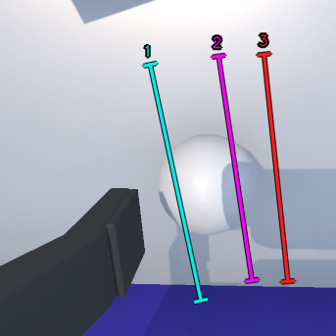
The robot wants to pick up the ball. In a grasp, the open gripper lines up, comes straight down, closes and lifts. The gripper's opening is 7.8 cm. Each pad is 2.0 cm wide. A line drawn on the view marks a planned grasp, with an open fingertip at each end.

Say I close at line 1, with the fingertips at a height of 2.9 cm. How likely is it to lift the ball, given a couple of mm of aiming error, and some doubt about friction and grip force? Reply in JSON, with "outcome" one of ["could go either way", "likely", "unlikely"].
{"outcome": "unlikely"}
